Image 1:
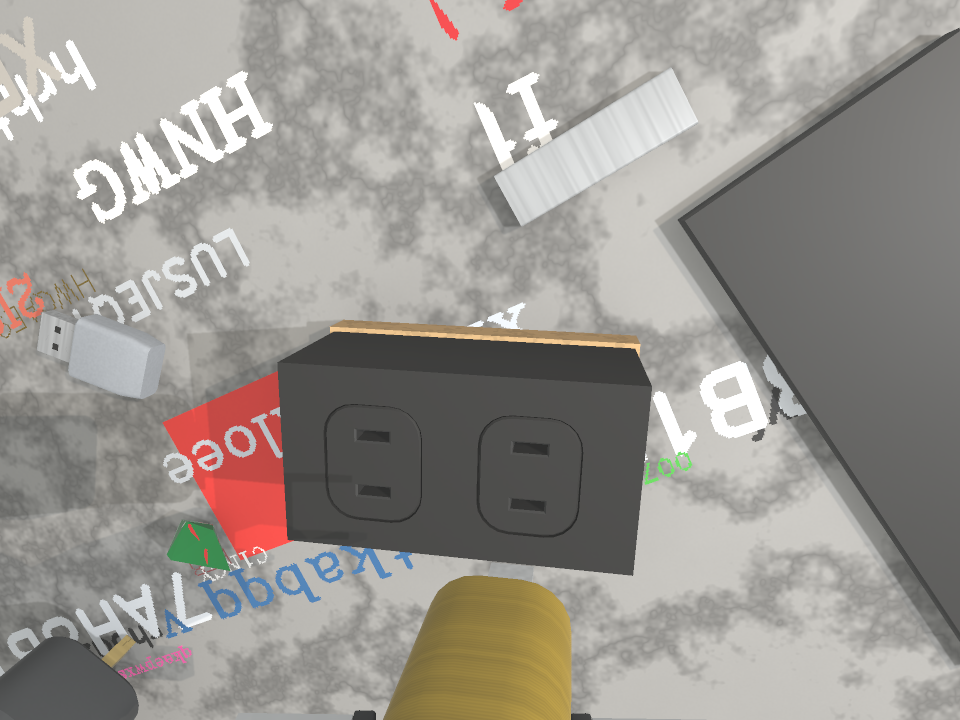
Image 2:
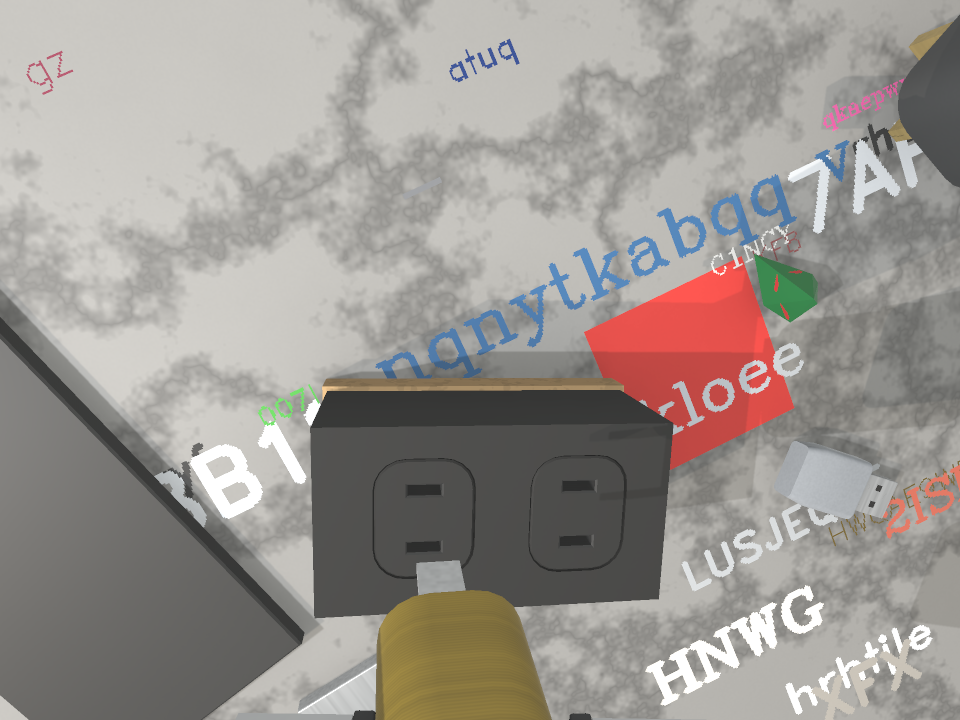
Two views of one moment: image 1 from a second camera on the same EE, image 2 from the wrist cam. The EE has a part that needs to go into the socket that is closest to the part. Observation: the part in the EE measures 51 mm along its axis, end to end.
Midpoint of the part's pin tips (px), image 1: (511, 607)
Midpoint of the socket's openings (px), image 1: (528, 477)
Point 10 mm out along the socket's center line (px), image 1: (525, 500)
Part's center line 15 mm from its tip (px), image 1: (499, 672)
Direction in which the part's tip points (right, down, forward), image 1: [0.15, -0.16, 0.98]
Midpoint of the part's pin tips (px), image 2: (437, 601)
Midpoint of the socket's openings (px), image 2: (424, 519)
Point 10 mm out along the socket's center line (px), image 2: (427, 541)
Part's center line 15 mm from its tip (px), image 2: (447, 677)
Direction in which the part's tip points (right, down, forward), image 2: [-0.15, -0.26, 0.95]
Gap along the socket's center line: 37.2 mm
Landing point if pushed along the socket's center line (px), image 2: (424, 502)
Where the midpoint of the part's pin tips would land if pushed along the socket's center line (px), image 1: (527, 494)
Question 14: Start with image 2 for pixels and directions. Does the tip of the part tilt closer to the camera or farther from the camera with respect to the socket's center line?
Closer
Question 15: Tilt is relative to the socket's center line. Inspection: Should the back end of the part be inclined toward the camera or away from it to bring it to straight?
The back end should be inclined 5° toward the camera.
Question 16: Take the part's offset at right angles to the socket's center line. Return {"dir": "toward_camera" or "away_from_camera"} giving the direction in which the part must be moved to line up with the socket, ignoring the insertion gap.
{"dir": "away_from_camera"}
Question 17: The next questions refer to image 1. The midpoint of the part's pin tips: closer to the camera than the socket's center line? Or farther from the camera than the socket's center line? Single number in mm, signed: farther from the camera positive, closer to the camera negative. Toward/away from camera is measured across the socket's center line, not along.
3.8
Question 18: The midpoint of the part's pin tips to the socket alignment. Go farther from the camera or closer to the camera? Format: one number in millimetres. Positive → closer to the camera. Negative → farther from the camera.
3.8
